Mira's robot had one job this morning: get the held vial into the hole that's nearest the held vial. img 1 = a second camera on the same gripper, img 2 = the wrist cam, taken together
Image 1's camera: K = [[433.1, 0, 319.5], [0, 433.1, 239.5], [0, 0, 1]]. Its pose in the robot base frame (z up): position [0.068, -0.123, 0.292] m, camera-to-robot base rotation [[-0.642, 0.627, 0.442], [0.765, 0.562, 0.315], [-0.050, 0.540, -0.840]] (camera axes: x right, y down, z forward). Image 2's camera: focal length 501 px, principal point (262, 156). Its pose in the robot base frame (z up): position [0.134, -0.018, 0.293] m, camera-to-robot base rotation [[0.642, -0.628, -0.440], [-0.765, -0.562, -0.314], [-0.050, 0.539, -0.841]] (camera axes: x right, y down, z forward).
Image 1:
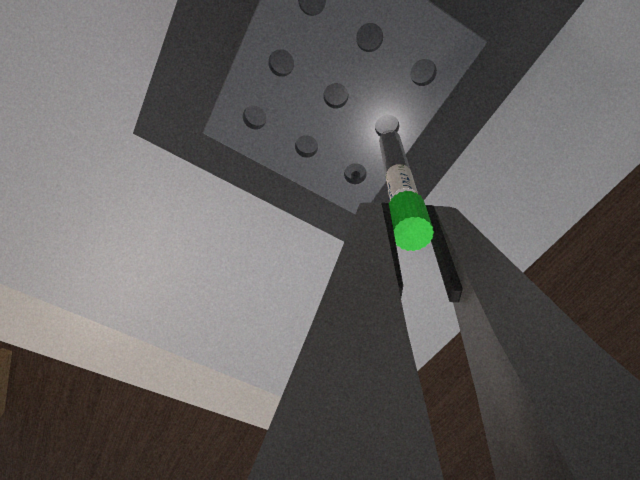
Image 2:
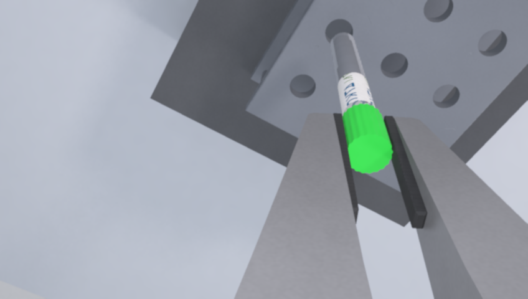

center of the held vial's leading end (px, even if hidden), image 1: (389, 139)
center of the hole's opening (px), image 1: (387, 126)
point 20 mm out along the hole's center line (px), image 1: (391, 143)
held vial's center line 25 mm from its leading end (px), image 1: (395, 164)
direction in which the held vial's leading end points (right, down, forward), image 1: [0.05, -0.54, 0.84]
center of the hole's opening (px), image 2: (339, 32)
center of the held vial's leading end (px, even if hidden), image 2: (342, 43)
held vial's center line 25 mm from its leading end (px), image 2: (349, 72)
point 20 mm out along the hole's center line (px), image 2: (343, 52)
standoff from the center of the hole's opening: 13.2 mm
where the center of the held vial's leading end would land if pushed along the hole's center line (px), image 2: (339, 30)
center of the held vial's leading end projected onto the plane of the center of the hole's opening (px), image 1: (386, 128)

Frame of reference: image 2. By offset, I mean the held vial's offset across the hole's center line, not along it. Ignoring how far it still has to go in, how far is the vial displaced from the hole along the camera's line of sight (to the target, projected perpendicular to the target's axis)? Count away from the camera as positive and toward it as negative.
-0.7 mm

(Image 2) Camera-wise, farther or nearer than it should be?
Nearer

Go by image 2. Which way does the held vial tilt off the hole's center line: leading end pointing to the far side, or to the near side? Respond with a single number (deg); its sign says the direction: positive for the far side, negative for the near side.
0

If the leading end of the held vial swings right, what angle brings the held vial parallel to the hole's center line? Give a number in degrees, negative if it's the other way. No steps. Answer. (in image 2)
0
